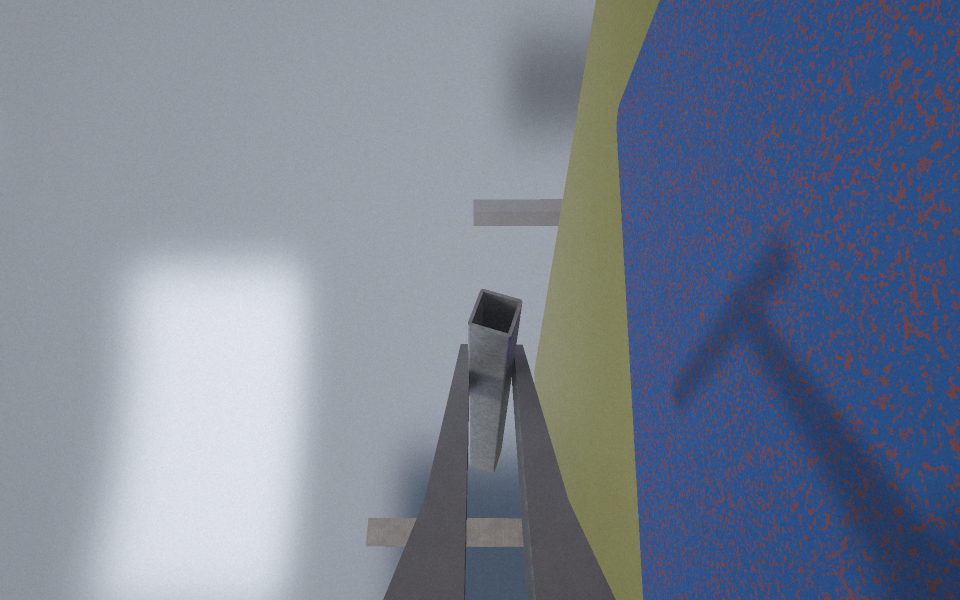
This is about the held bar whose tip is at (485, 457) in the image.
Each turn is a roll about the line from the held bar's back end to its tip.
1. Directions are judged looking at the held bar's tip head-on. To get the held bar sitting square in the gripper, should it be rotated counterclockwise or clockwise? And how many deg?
18° clockwise
